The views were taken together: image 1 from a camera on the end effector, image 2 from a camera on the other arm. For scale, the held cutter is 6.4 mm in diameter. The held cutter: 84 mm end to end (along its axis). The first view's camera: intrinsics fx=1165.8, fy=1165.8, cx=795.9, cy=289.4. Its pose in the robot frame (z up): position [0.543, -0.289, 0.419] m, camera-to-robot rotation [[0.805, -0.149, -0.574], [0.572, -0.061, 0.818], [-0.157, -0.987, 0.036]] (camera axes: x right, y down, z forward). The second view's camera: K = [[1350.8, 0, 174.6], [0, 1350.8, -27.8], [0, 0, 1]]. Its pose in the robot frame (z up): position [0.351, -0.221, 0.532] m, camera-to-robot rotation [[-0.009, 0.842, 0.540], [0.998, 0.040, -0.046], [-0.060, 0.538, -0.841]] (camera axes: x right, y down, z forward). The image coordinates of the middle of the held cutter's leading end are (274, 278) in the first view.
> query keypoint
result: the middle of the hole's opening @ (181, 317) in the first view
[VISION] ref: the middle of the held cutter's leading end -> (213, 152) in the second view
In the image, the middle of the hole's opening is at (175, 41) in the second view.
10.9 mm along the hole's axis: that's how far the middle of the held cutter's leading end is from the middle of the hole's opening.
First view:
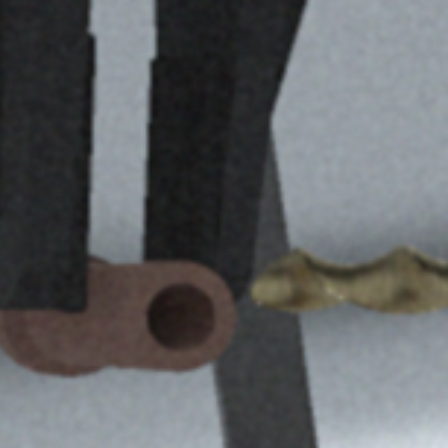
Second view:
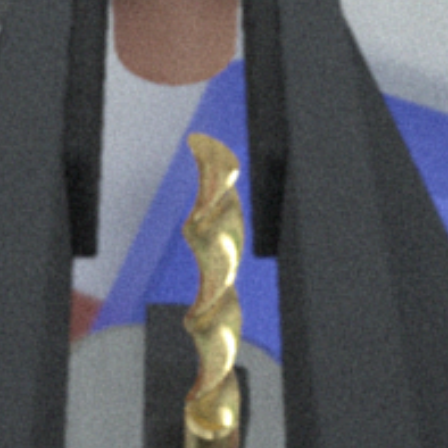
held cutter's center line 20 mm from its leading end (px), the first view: (402, 279)
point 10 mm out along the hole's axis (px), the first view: (234, 318)
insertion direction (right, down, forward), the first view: [-0.82, 0.00, 0.57]
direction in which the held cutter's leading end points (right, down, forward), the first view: [-0.83, -0.01, 0.56]
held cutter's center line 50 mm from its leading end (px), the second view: (211, 427)
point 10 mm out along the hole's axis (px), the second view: (175, 115)
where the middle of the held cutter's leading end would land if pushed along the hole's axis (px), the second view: (215, 71)
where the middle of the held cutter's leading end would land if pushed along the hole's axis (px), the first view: (216, 279)
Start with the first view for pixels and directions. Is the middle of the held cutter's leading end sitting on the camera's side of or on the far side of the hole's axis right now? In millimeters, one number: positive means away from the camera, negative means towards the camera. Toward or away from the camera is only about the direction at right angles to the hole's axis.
+3.6
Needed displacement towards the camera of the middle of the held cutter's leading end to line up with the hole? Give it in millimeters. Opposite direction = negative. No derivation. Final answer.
+3.6
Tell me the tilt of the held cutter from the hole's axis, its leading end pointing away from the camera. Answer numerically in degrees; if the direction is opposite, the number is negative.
-1
